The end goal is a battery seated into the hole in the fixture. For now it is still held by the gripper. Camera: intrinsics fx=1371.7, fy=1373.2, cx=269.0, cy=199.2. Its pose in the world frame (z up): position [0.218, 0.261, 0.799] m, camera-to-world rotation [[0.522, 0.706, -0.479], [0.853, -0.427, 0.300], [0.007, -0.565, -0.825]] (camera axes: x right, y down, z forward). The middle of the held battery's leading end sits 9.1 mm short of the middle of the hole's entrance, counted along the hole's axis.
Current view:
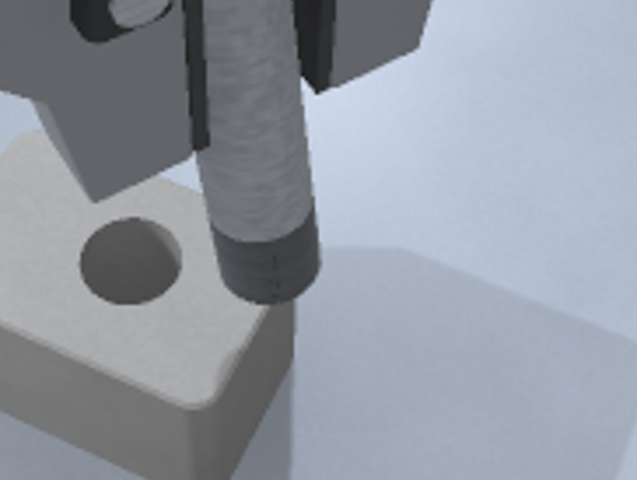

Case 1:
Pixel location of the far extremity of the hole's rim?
(129, 218)
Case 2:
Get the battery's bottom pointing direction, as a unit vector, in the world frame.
[0.13, 0.04, -0.99]
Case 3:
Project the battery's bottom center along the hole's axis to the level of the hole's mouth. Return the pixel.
(269, 309)
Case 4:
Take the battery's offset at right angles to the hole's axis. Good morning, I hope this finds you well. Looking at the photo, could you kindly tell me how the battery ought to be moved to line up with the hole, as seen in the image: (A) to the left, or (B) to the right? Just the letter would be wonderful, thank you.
A
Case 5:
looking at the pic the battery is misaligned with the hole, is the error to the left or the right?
to the right
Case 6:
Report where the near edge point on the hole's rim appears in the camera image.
(132, 305)
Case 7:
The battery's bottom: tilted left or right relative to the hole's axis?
Right
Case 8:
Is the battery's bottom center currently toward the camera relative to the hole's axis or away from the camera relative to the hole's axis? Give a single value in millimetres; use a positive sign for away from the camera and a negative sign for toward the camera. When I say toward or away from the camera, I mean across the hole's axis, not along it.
-7.4
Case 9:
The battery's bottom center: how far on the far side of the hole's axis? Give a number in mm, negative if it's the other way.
-7.4
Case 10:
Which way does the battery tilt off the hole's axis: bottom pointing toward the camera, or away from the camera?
Toward
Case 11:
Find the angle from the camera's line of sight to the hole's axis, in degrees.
32
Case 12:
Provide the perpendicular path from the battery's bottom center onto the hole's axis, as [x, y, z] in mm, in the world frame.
[-13.2, -9.9, 0.0]
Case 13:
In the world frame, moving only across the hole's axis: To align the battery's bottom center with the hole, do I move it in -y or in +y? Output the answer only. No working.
-y
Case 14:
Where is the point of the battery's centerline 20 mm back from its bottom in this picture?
(248, 133)
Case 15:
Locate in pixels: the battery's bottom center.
(270, 265)
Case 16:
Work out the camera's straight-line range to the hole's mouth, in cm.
15.2 cm
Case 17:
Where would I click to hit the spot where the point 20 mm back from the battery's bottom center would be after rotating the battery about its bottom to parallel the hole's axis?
(272, 148)
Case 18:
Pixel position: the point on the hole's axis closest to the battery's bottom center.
(124, 214)
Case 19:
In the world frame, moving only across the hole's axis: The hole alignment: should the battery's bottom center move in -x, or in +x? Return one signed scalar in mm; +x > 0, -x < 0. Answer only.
-13.2
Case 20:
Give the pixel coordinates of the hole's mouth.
(131, 260)
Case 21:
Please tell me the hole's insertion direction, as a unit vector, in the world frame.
[0.00, 0.00, -1.00]
